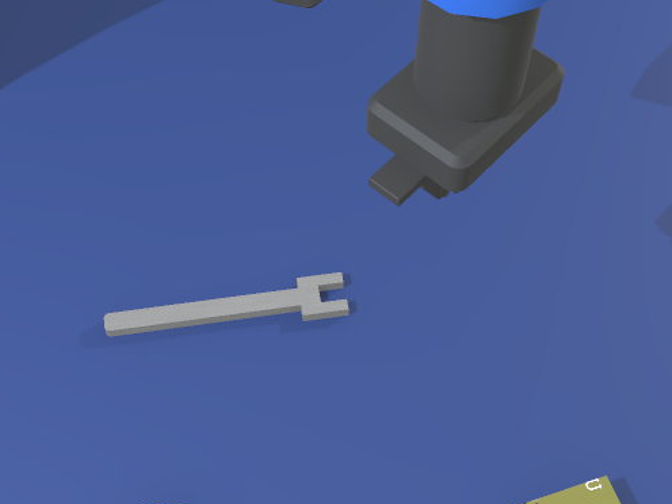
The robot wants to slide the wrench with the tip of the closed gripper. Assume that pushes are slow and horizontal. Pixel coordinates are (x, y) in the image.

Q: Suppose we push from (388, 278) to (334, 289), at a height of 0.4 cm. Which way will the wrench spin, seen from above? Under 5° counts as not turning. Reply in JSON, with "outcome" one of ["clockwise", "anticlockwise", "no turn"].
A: {"outcome": "no turn"}
